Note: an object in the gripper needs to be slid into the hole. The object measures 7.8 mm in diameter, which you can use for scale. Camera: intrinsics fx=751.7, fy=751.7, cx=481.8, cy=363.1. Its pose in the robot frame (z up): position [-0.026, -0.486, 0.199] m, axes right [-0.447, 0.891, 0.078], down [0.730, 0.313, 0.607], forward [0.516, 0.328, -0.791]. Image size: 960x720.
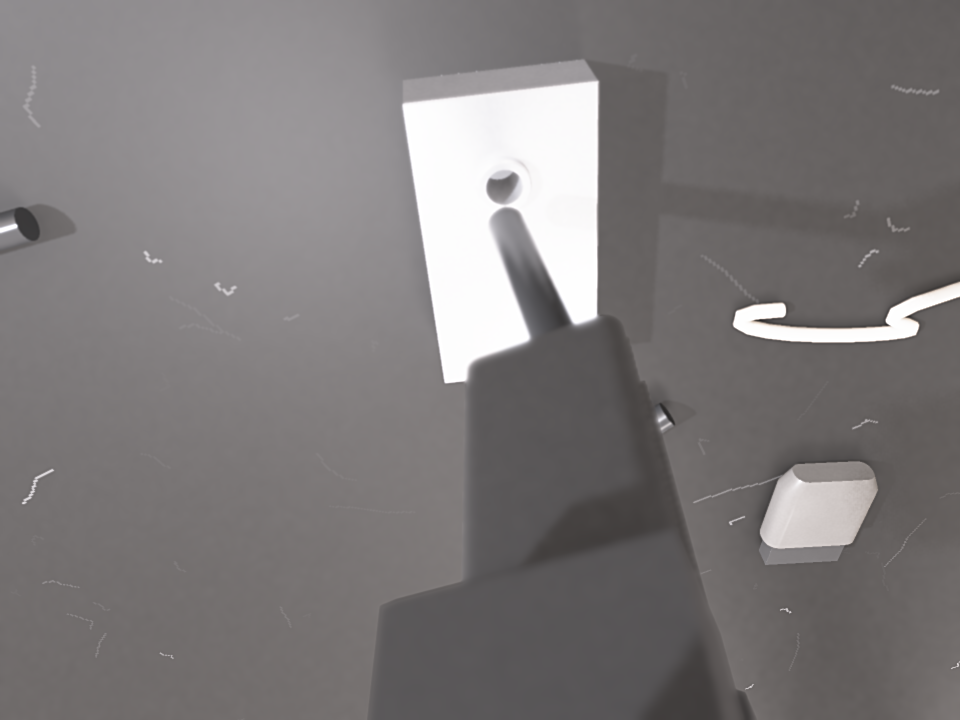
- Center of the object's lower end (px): (506, 224)
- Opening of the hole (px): (504, 187)
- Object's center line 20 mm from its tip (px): (526, 271)
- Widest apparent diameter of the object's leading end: 39 px
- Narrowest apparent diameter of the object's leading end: 34 px
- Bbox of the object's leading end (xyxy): [487, 206, 525, 241]
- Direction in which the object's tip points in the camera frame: [-0.15, -0.57, 0.80]
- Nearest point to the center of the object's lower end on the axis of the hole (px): (508, 205)
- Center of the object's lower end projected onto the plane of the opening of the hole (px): (502, 206)
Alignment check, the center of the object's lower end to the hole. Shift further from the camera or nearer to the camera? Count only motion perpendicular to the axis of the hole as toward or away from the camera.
Nearer
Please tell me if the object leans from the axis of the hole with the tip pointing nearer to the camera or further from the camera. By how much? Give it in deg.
Further, 1°
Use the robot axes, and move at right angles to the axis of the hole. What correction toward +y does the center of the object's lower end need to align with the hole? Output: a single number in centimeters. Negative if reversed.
-0.15
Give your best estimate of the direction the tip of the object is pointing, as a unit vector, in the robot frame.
[0.06, -0.05, -1.00]
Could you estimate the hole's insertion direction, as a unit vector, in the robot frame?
[0.00, 0.00, -1.00]
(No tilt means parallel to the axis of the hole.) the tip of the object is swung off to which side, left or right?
left
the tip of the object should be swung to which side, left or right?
right
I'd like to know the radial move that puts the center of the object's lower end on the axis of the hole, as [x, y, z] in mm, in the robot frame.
[-3.9, -1.5, 0.0]
